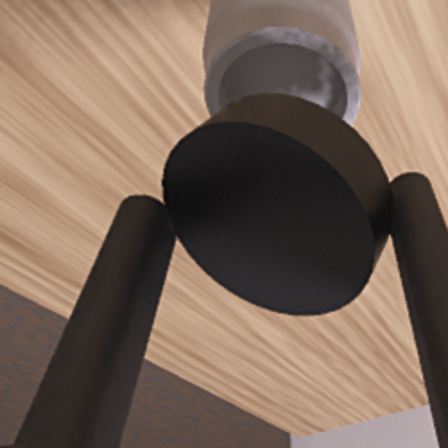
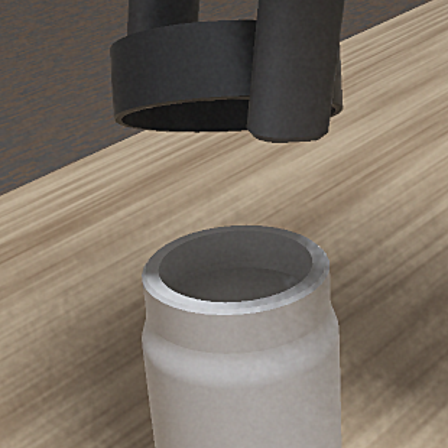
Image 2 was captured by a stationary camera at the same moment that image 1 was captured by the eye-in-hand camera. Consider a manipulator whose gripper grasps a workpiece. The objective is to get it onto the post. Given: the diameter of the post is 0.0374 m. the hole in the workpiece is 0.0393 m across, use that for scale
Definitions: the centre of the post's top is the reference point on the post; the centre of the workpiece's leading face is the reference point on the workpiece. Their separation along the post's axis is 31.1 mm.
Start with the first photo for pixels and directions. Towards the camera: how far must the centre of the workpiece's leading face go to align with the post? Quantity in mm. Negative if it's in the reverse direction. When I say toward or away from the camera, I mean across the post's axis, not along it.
-0.3
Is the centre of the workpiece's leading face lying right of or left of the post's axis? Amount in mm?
1.3 mm right
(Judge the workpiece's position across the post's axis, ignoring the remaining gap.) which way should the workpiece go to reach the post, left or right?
left
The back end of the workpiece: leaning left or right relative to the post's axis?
left
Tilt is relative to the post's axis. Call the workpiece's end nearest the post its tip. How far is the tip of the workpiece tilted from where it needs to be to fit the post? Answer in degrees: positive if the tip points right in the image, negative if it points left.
+26°
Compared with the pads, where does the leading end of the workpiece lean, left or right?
right
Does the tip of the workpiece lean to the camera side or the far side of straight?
It leans to the far side, by 12°.
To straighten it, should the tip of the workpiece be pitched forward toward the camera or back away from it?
The tip should be pitched forward toward the camera.
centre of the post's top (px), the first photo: [284, 101]
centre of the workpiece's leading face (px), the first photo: [293, 194]
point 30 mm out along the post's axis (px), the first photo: [286, 191]
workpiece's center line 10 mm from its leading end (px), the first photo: [270, 222]
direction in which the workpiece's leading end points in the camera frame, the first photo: [0.32, -0.56, 0.77]
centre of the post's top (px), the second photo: [235, 264]
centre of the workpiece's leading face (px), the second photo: [228, 116]
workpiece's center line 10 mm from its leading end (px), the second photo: [226, 61]
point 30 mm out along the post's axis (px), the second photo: [225, 120]
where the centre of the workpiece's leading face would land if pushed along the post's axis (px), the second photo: [239, 266]
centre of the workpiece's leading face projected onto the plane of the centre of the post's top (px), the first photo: [289, 100]
